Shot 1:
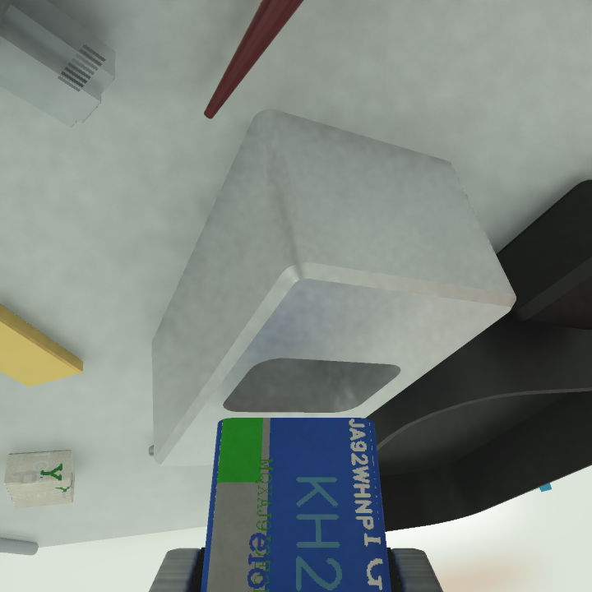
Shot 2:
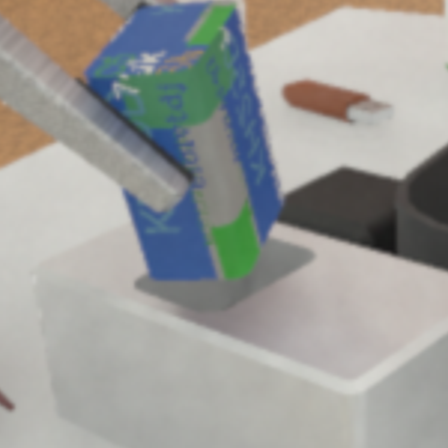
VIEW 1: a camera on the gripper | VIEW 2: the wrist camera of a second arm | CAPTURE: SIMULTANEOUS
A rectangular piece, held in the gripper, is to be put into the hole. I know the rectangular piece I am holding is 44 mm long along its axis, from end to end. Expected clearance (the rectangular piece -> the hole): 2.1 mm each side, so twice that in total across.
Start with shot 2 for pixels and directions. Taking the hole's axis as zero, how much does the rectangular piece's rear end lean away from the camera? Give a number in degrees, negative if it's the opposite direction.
-7
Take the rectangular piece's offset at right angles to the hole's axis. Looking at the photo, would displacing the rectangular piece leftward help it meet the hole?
No
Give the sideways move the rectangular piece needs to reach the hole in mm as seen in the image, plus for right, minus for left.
+0.9 mm
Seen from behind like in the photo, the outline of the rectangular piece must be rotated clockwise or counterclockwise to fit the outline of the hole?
clockwise
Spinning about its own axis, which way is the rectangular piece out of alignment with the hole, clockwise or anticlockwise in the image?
It's out anticlockwise.
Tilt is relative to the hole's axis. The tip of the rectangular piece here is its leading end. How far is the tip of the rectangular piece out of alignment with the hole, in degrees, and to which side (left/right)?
8 degrees, right
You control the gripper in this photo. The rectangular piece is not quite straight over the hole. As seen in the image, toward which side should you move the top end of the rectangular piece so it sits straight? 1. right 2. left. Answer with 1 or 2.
1
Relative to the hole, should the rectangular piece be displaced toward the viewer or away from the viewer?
Away from the viewer
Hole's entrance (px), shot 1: [312, 389]
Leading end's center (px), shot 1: [296, 440]
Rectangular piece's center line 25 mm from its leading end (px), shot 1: [296, 577]
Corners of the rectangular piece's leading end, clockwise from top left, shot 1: [215, 417], [376, 417], [364, 459], [227, 459]
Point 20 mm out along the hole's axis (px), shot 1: [331, 484]
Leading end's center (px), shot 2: [218, 235]
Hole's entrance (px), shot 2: [226, 269]
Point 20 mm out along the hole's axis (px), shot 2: [217, 180]
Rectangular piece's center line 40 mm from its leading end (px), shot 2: [168, 55]
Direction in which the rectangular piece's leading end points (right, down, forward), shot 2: [0.18, 0.82, 0.55]
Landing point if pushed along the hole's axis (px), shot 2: [223, 280]
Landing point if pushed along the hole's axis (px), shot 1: [288, 394]
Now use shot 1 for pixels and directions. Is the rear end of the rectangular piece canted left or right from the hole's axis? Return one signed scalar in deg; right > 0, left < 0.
-9
